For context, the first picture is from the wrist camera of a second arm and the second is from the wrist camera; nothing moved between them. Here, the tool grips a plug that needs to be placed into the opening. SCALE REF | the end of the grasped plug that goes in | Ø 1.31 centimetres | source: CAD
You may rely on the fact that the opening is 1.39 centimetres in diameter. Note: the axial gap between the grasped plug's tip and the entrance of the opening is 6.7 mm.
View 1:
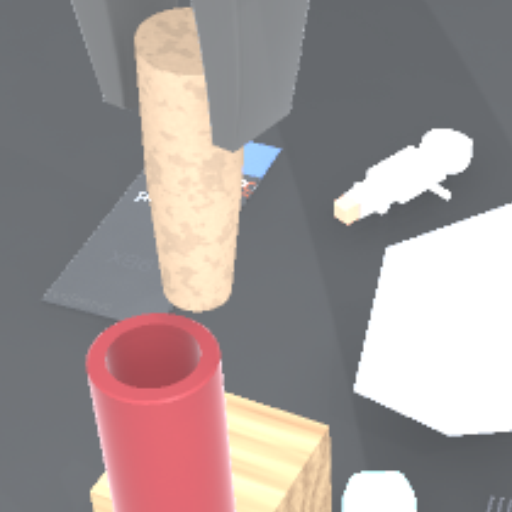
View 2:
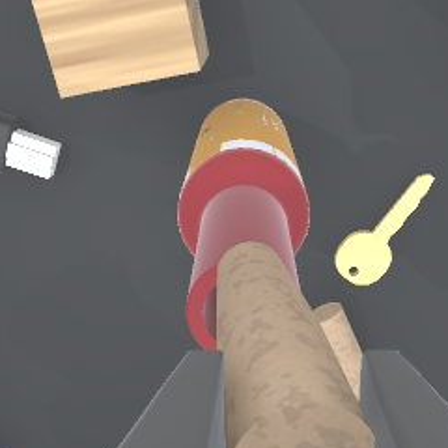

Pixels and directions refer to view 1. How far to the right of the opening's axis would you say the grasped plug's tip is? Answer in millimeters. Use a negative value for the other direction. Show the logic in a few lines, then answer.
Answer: Tip at (197, 287), opening at (153, 355)
Gap along the axis ≈ 6.7 mm
Pushed straight in, it lands at (201, 320)
Its miss has a component of 52.1 px to the right
Scale that way ≈ 6.8 px/mm
Offset = 52.1 / 6.8 = 7.7 mm
So: 7.7

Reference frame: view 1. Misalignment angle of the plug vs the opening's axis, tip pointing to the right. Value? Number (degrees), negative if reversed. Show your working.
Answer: Tip at (197, 287)
30 mm back along its center line: (193, 129)
If it were straight, that would be at (179, 117)
The difference has a component of 12.4 px to the right
At about 7.62 px/mm, that's 12.4 / 7.62 = 1.6 mm
Its tail end leans asin(1.6 / 30) = 3° that way, so its tip points to the left
So: -3

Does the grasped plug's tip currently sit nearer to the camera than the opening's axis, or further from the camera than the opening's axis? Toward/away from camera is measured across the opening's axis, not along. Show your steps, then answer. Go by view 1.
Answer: View 1: tip at (197, 287), opening at (153, 355)
View 2: tip at (250, 272), opening at (244, 313)
Let g be the gap along the axis, d the offset away from view 1's camera, and s the offset to the right in view 1
s ≈ 7.7 mm
In view 1 it looks 9.3 mm out along the axis: 0.73 g + 0.69 d - 0.02 s = 9.3
In view 2 it looks -6.1 mm out along the axis: 0.43 g - 0.64 d - 0.63 s = -6.1
Solving: g = 6.8 mm, d = 6.5 mm
So: further

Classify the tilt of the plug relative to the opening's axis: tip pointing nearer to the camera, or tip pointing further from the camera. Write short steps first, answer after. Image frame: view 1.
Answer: If it were straight, the plug would be seen about 49° from end-on
It's seen about 44° from end-on
Its tail end leans 49 - 44 = 5° nearer to the camera, so its tip points further from the camera
So: further
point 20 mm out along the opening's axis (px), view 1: (138, 251)
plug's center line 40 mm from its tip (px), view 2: (296, 438)
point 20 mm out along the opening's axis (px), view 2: (245, 376)
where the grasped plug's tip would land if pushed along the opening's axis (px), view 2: (249, 256)
